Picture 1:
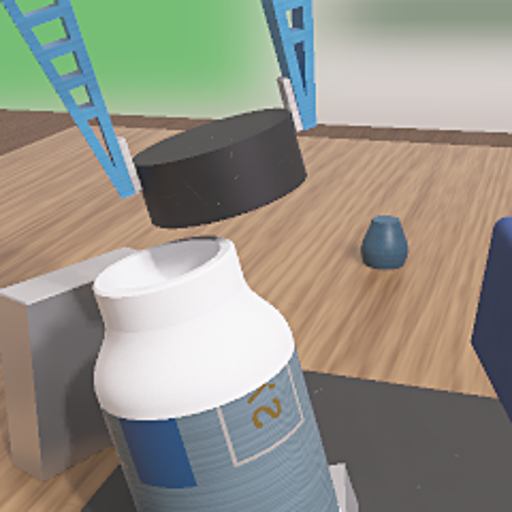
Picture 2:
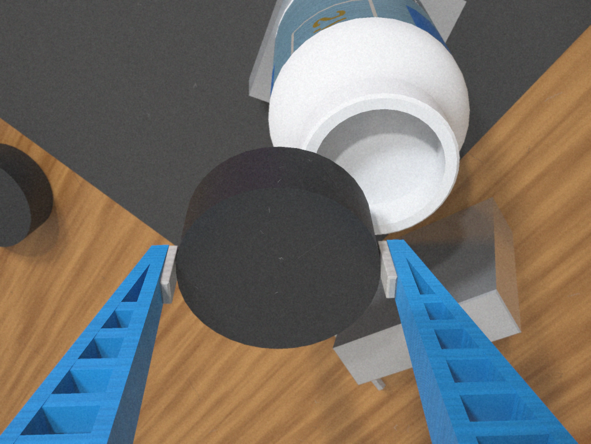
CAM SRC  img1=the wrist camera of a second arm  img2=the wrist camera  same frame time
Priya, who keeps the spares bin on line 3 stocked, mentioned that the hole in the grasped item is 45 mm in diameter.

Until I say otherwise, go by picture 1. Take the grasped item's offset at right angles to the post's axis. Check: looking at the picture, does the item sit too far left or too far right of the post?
Too far right
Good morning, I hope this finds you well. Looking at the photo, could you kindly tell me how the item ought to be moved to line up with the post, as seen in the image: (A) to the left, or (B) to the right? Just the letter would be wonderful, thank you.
A
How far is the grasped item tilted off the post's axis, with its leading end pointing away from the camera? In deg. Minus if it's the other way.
0
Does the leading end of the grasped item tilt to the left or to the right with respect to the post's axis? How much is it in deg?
right, 1 degree
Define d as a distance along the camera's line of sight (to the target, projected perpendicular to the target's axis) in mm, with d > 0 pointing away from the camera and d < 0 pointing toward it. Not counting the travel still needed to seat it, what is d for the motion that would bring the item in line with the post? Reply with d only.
-17
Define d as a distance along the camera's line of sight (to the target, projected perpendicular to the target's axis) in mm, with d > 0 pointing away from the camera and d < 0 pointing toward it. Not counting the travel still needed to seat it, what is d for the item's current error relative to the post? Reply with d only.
17
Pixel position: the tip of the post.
(162, 263)
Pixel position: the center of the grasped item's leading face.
(228, 197)
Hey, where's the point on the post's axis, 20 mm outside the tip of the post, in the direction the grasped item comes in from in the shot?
(142, 199)
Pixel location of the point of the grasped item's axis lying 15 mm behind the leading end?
(214, 151)
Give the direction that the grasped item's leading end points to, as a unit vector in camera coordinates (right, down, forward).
[0.31, 0.90, 0.30]
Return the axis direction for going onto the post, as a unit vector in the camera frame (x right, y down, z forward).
[0.29, 0.91, 0.30]
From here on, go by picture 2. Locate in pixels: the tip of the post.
(378, 170)
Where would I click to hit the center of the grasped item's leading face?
(278, 228)
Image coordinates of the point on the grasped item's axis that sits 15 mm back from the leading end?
(278, 263)
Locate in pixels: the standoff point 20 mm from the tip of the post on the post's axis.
(387, 210)
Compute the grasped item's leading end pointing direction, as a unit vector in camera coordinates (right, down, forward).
[-0.02, -0.56, 0.83]
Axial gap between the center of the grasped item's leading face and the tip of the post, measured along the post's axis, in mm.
9 mm
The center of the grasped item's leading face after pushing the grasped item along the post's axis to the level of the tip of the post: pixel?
(279, 210)
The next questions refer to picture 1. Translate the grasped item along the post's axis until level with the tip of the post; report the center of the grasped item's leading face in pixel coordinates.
(236, 224)
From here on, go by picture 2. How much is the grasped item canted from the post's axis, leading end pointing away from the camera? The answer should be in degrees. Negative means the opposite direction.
0
